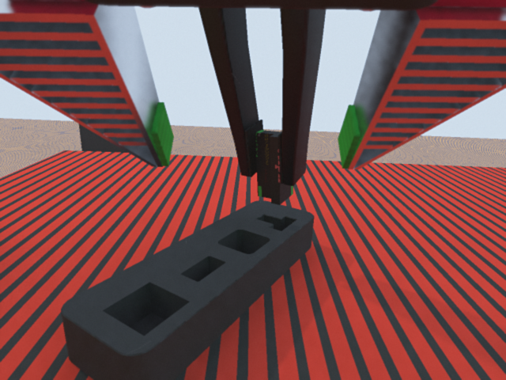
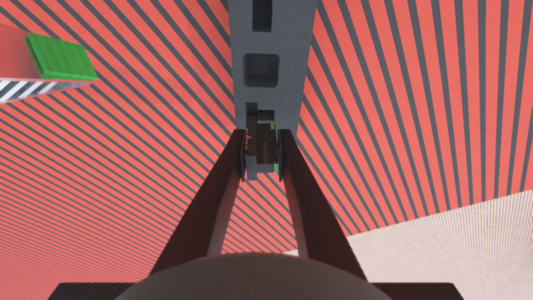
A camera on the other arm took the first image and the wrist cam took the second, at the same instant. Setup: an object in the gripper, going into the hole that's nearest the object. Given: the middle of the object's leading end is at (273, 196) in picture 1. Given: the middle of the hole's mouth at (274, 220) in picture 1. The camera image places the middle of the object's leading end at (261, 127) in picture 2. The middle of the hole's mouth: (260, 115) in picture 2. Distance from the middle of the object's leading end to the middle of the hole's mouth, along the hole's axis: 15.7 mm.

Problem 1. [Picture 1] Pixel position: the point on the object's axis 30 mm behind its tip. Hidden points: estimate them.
(272, 146)
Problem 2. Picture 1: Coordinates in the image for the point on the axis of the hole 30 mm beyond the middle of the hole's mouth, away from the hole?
(277, 172)
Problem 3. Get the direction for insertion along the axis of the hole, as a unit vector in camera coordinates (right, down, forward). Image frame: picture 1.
[-0.04, 0.95, 0.32]
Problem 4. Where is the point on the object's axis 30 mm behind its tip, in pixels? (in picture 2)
(262, 158)
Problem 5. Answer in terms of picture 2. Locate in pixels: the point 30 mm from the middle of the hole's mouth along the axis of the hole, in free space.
(259, 144)
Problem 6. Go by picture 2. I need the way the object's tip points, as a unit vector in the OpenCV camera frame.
[-0.04, -0.63, 0.77]
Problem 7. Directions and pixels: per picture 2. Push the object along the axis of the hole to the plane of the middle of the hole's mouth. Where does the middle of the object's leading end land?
(261, 113)
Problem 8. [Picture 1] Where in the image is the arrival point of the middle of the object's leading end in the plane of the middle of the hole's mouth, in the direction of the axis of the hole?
(271, 221)
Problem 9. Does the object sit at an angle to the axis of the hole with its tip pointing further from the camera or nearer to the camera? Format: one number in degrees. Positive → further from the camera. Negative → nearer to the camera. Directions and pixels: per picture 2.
5
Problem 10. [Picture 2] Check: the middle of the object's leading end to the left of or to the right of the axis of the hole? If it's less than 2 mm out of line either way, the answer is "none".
none
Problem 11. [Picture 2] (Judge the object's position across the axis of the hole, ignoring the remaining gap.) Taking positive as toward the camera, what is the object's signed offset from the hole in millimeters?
+1.9 mm
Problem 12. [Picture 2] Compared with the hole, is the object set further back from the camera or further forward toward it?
Further forward
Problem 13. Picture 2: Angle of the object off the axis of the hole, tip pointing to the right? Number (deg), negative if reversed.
-2
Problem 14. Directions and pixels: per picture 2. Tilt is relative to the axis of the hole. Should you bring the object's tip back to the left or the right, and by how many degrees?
The right, 2°
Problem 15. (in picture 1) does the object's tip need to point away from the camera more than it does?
no
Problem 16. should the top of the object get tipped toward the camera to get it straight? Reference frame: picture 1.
no
